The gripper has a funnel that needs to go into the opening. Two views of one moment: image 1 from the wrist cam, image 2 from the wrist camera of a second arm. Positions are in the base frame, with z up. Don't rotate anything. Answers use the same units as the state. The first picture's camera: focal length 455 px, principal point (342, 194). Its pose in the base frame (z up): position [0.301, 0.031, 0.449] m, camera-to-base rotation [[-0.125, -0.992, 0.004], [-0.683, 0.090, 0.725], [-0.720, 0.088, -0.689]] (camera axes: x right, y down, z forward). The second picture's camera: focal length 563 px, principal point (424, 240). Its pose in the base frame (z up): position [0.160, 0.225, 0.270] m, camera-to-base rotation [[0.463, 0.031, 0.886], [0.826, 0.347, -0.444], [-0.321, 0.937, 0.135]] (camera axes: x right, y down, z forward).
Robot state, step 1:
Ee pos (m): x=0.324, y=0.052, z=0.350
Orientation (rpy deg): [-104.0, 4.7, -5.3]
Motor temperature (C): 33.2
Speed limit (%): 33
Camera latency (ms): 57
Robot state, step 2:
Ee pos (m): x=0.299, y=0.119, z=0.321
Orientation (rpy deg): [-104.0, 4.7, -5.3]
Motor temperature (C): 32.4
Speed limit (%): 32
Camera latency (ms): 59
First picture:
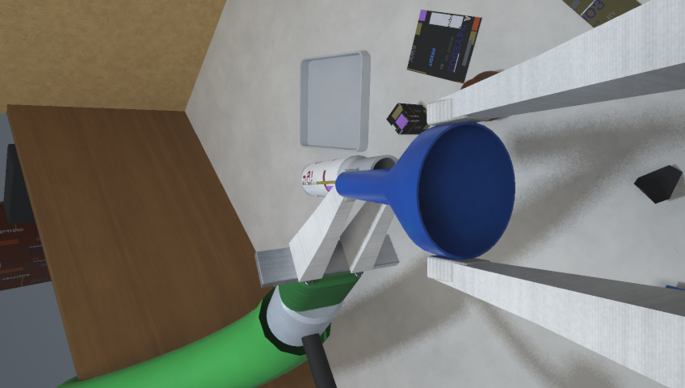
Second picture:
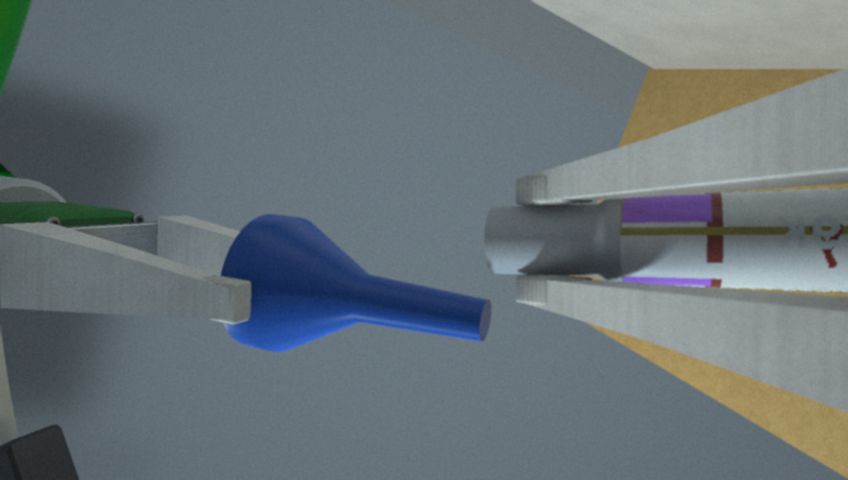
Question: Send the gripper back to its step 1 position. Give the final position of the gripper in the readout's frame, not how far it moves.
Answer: x=0.324, y=0.052, z=0.350
